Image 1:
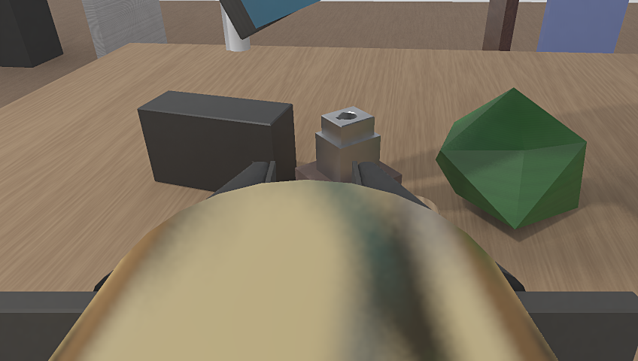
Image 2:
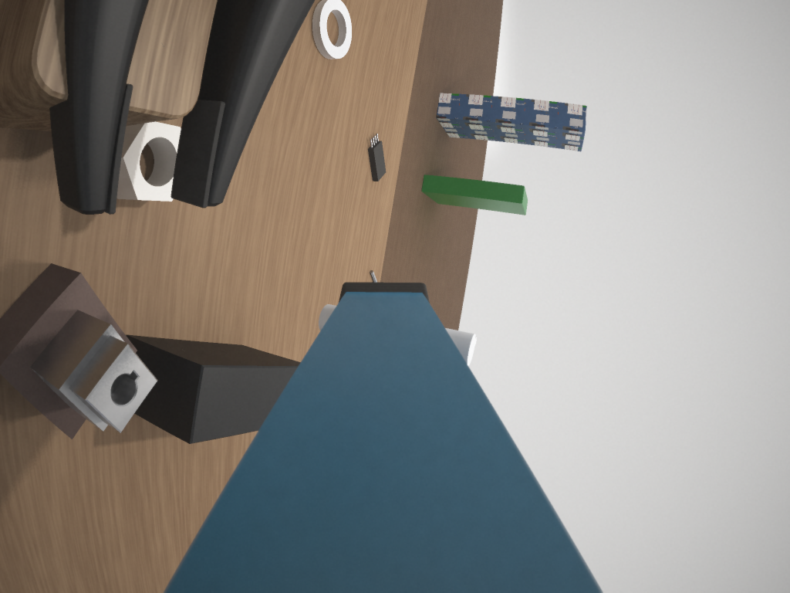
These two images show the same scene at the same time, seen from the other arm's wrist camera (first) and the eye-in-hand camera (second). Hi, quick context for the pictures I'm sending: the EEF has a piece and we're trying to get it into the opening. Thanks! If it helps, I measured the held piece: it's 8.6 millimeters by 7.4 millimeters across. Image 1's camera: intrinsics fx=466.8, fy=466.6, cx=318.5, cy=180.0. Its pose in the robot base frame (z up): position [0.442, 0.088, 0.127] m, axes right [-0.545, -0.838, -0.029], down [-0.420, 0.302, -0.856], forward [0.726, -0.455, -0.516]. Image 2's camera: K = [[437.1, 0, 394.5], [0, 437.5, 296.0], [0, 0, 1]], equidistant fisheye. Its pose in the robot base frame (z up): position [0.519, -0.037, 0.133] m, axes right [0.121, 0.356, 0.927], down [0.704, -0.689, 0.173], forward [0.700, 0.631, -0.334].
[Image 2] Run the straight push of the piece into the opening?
Not yet. Twist the piece 22° anticlockwise, as seen from its back end. Move the piece 33 mm toward the bottom of the picture and 27 mm nearer to the camera. Then push it straight in.
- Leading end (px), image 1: (240, 48)
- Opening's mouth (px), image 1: (347, 115)
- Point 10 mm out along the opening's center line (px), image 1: (347, 93)
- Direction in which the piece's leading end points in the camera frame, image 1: [0.03, 0.86, 0.52]
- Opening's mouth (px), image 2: (124, 390)
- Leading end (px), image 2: (326, 318)
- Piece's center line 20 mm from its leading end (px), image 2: (399, 334)
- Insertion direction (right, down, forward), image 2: [-0.93, -0.17, 0.33]
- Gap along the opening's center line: 33 mm
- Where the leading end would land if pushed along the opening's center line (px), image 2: (228, 295)
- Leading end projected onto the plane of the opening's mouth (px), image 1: (249, 133)
